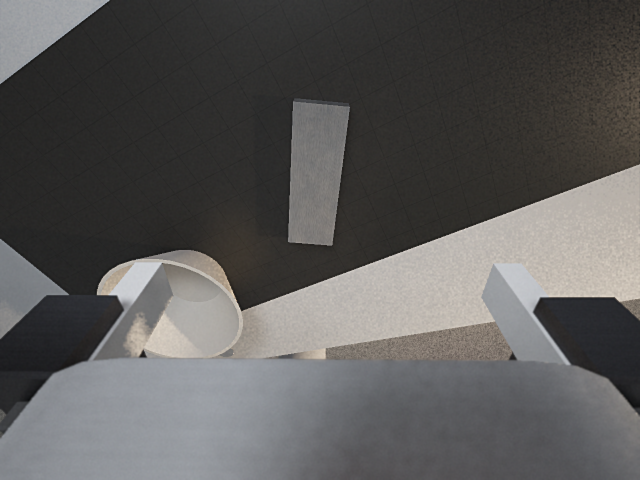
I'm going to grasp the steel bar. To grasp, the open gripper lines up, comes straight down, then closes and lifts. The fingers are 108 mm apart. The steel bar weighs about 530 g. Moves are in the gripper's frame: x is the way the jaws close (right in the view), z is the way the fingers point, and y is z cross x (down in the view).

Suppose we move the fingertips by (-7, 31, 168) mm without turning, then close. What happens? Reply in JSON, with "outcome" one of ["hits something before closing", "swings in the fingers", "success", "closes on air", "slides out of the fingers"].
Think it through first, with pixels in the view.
Open fingertips: (253, 176) and (382, 175)
Their height above the table: 8 mm
Way in: clear.
The fingers overlap it by 6 mm from their tips.
Width at the pads: 42 mm
Once gripped, the pads press on it about 5° from head-on.
Weight: about 530 g
Center of mass: (315, 179), 4 mm horizontally from the middle of where it's gripped
The pads can hold that.
Answer: {"outcome": "success"}
